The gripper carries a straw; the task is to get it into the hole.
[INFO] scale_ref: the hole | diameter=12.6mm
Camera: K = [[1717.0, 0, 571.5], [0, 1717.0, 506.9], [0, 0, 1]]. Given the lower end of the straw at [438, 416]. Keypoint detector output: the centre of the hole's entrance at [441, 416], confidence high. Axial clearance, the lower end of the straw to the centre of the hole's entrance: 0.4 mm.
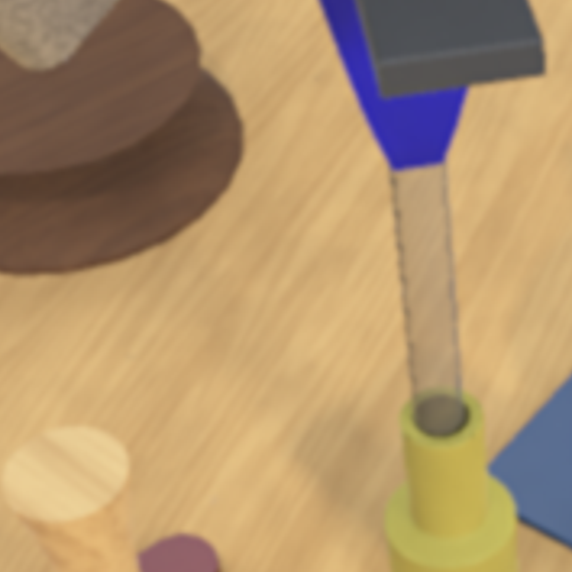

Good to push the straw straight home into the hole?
Yes. It's lined up and straight, so slide it straight in.
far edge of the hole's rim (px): [439, 394]
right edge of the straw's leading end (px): [463, 414]
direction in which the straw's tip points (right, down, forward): [0.00, 0.63, 0.78]
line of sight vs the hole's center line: 42°
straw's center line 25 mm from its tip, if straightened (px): [431, 333]
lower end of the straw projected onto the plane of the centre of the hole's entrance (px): [439, 417]
